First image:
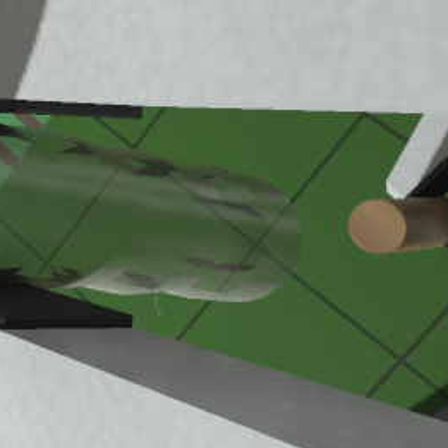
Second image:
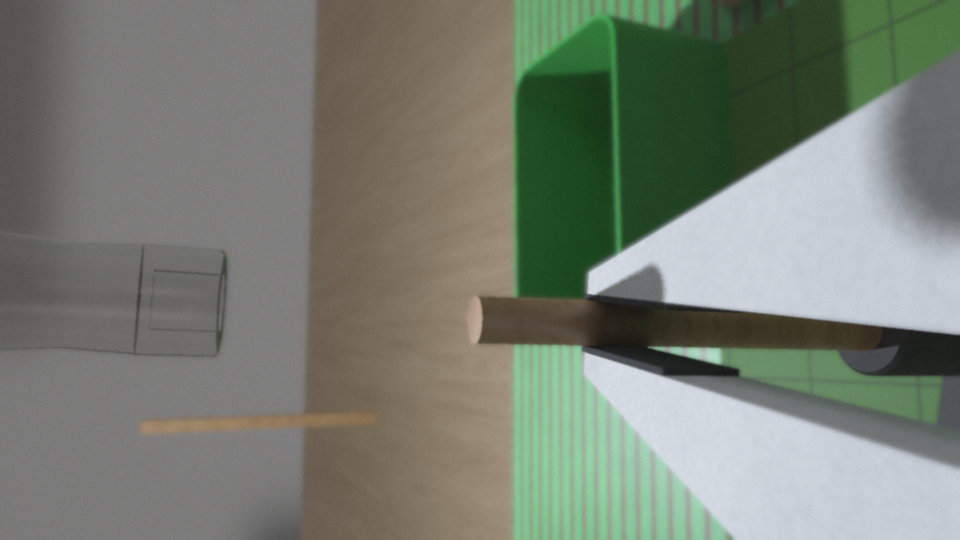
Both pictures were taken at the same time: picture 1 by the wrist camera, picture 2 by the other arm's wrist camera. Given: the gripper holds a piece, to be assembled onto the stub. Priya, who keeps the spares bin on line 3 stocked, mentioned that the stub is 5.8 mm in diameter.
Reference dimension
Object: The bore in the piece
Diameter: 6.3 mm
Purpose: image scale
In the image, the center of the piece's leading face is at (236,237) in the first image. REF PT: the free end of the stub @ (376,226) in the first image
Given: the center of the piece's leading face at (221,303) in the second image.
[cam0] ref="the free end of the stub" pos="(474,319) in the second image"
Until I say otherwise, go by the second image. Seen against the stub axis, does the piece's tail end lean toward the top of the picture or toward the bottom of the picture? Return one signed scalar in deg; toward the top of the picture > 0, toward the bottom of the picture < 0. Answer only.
1

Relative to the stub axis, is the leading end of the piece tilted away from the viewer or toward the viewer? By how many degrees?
Away, 7 degrees

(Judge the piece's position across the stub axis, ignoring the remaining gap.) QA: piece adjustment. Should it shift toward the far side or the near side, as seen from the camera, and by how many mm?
Near side, 1.0 mm

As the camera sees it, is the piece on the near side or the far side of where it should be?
the far side
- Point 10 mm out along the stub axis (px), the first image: (337,230)
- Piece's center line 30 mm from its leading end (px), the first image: (70,213)
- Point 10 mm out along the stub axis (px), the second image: (391,317)
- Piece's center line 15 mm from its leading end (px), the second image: (62,294)
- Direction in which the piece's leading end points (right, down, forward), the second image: [0.91, 0.07, 0.41]
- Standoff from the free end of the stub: 28.5 mm
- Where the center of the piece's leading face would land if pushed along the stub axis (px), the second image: (472,311)
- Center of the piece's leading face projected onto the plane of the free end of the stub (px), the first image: (362,227)

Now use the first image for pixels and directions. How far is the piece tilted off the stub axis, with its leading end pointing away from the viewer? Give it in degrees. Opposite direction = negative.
4
